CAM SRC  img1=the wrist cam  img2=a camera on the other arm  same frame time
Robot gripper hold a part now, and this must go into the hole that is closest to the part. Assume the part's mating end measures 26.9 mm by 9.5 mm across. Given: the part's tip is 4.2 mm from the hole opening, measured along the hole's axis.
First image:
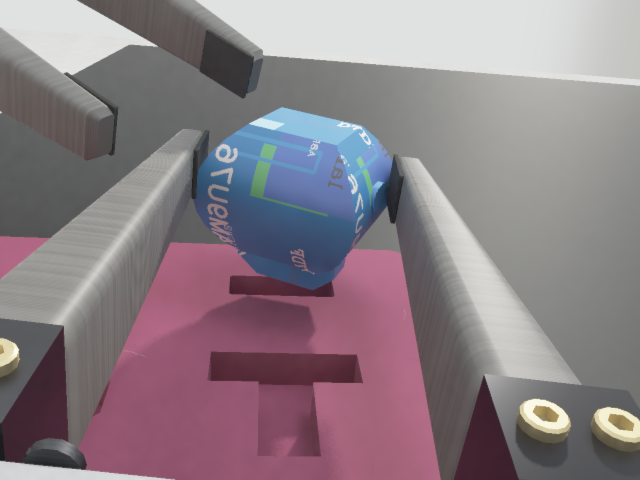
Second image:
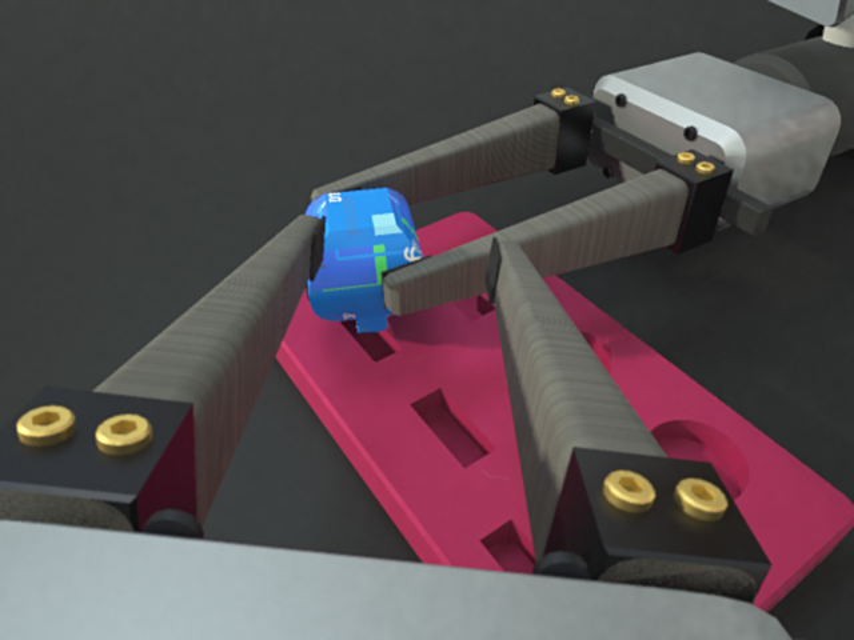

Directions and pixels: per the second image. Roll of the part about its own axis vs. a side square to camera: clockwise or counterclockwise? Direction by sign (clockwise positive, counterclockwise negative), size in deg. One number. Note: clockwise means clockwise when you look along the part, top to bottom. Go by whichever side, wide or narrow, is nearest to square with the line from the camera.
-2
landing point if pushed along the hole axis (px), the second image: (370, 325)
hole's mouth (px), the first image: (281, 286)
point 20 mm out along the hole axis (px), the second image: (362, 286)
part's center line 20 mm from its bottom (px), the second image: (365, 268)
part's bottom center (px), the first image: (288, 276)

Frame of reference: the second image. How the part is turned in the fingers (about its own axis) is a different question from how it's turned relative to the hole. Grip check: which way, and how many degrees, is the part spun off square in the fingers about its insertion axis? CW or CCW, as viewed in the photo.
CW 20°

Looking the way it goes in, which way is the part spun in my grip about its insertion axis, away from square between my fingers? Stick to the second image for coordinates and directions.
Clockwise
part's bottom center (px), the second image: (369, 316)
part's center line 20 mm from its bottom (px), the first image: (297, 207)
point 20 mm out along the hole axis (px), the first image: (285, 217)
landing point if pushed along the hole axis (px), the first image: (287, 290)

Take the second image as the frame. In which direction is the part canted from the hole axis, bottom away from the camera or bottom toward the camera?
toward

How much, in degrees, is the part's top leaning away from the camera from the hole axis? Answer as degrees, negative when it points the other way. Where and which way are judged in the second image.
3
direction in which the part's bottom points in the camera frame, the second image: [0.02, 0.76, 0.65]
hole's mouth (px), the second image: (367, 331)

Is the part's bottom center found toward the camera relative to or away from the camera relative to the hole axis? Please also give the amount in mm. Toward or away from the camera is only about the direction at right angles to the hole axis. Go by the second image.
2 mm away

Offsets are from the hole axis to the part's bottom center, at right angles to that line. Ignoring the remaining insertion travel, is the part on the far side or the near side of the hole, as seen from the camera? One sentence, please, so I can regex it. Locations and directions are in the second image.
It is on the far side.

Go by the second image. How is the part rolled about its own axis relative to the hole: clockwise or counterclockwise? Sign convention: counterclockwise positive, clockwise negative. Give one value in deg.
-25

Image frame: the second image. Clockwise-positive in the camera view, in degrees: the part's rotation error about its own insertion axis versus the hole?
25°

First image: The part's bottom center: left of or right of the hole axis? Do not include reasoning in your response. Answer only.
right

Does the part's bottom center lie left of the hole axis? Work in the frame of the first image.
no
